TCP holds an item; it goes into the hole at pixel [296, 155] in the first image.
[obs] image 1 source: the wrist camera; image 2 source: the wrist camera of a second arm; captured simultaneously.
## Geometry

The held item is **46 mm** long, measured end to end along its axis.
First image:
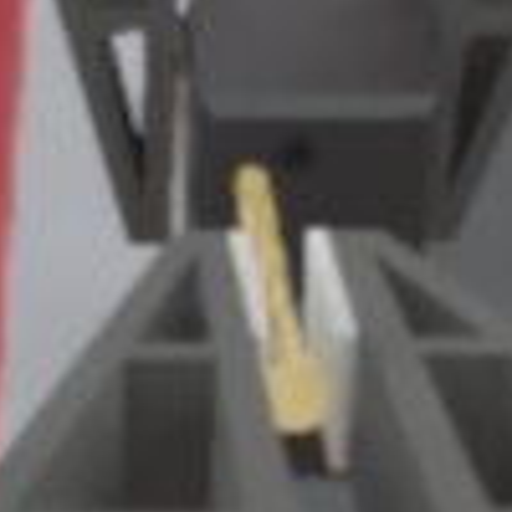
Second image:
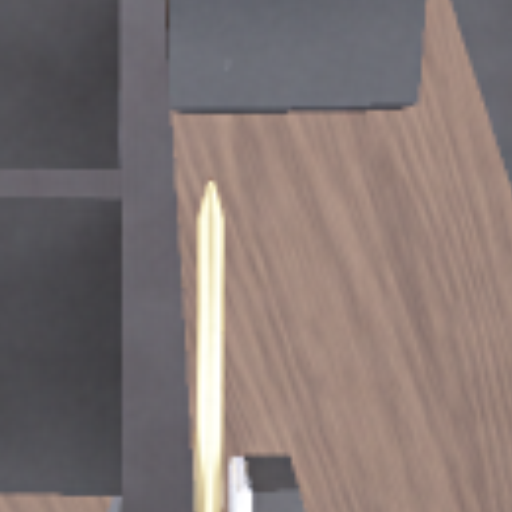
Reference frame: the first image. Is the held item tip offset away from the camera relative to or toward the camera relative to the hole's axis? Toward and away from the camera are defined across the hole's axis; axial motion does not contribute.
toward
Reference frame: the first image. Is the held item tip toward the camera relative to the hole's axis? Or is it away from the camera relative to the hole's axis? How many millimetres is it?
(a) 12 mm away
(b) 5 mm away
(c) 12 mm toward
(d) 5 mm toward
d
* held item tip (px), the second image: (211, 180)
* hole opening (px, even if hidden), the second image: (266, 89)
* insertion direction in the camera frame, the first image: [0.01, -0.53, 0.85]
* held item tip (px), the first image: (248, 167)
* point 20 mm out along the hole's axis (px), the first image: (314, 305)
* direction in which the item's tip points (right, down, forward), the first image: [0.01, -0.23, 0.97]
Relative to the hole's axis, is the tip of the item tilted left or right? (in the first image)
left
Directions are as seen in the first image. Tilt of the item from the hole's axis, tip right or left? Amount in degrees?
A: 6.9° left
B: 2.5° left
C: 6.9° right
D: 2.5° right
B
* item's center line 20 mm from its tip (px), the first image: (266, 254)
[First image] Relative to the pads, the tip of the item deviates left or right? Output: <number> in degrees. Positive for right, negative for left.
-0.1
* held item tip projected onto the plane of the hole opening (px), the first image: (243, 118)
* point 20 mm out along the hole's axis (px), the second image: (258, 272)
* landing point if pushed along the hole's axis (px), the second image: (212, 113)
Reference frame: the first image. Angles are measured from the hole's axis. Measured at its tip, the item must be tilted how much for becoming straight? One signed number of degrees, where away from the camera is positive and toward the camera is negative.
-18.5°
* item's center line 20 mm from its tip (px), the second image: (209, 390)
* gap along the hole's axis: 7 mm
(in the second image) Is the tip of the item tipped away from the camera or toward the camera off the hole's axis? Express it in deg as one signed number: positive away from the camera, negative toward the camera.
+18.6
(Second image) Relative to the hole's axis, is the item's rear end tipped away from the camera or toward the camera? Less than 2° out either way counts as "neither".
toward
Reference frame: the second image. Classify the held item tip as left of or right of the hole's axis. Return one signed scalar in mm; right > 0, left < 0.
-5
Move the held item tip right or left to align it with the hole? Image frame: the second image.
right
